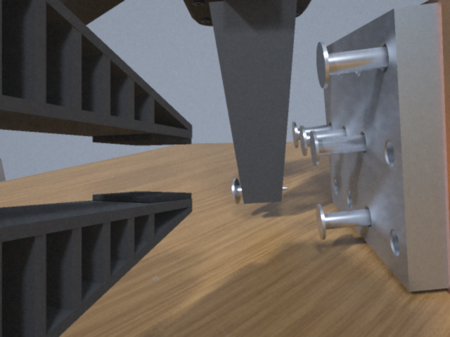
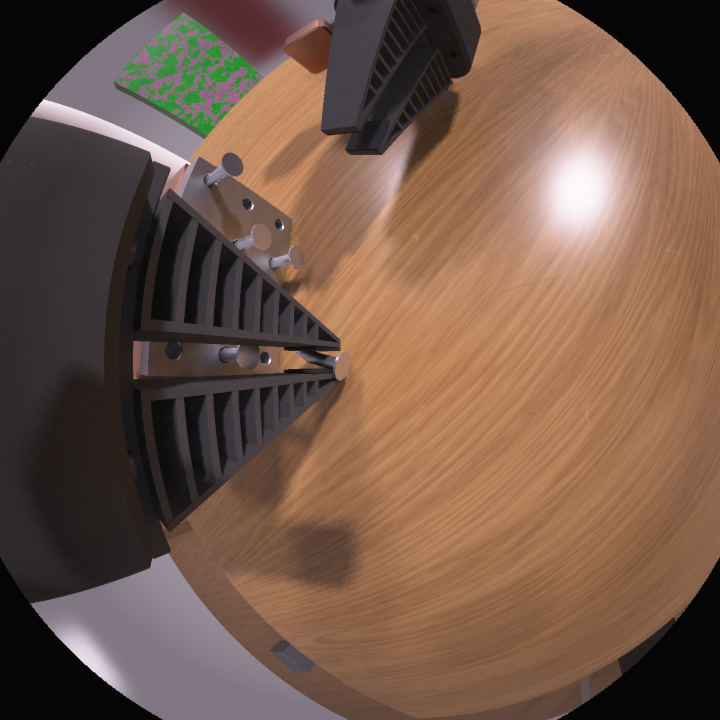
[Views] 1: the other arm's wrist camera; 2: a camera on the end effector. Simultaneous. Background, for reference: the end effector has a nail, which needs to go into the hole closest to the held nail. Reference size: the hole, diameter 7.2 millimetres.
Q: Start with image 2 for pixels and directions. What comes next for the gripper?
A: Tilt the nail's back end 13 deg toward the top of the picture, pivoting on its tip. Shift the nail 2.5 mm toward the bottom of the picture and 1.7 mm further from the camera. Then guide it straight in.
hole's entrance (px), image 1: [335, 185]
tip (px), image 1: [288, 188]
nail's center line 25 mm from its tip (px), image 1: [237, 191]
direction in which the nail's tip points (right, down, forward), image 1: [0.96, -0.07, -0.27]
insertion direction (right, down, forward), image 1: [0.99, -0.11, -0.05]
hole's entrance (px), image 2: [265, 358]
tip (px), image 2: [296, 352]
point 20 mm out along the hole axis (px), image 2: [294, 358]
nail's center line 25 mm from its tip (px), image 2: [340, 365]
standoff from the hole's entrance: 22.9 mm
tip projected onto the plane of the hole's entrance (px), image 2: [263, 353]
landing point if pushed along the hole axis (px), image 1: [336, 183]
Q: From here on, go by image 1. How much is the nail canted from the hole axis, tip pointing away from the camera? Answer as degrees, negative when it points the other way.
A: -13
